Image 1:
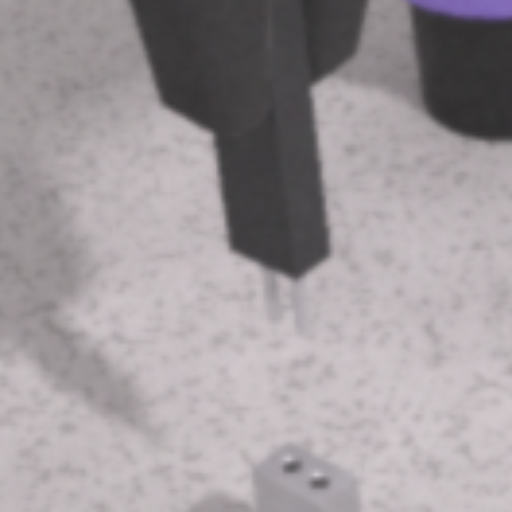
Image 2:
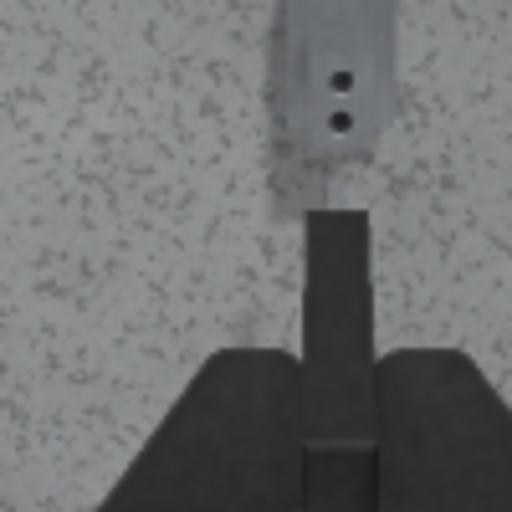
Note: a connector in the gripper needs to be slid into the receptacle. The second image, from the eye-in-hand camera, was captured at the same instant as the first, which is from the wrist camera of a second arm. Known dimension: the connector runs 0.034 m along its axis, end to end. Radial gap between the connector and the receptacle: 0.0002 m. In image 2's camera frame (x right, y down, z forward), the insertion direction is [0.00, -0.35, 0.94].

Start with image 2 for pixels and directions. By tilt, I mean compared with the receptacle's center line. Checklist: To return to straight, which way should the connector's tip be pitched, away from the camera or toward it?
The tip should be pitched 2° away from the camera.

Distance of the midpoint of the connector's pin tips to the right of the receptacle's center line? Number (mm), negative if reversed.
-0.4
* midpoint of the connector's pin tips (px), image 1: (289, 325)
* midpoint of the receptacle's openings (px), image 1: (304, 473)
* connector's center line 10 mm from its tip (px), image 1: (277, 230)
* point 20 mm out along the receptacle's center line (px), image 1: (288, 293)
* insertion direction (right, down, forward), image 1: [0.08, 0.76, 0.64]
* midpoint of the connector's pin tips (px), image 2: (336, 205)
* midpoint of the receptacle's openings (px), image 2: (341, 103)
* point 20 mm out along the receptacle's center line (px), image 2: (341, 223)
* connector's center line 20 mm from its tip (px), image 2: (338, 362)
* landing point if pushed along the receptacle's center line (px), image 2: (336, 110)
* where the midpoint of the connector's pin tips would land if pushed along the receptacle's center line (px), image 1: (302, 468)
